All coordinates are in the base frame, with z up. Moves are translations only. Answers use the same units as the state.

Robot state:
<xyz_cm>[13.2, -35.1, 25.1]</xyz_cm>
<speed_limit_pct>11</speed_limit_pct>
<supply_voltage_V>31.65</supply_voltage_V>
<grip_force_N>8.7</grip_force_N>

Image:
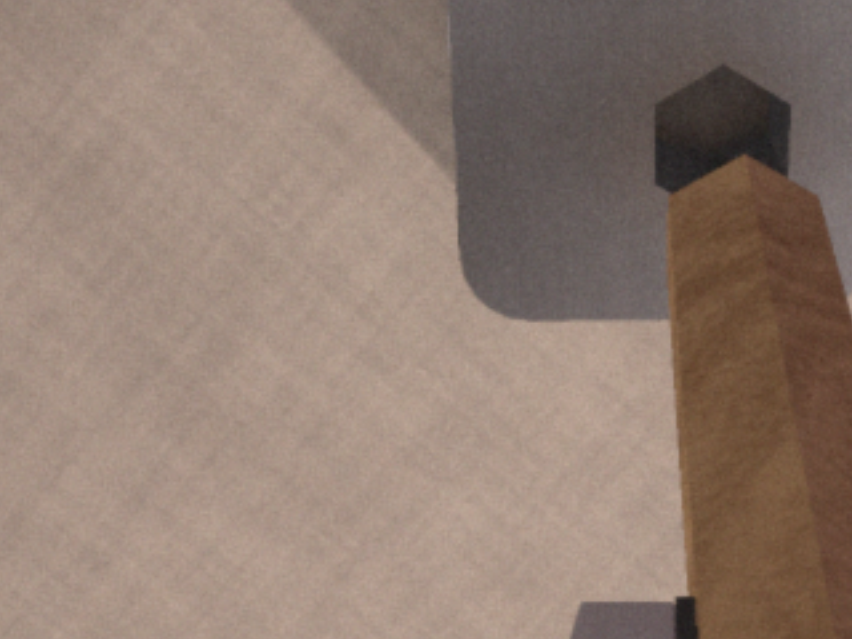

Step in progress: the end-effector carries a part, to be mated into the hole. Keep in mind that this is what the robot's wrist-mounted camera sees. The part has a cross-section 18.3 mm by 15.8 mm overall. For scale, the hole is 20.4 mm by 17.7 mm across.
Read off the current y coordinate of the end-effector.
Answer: -35.1
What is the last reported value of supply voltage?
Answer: 31.65 V
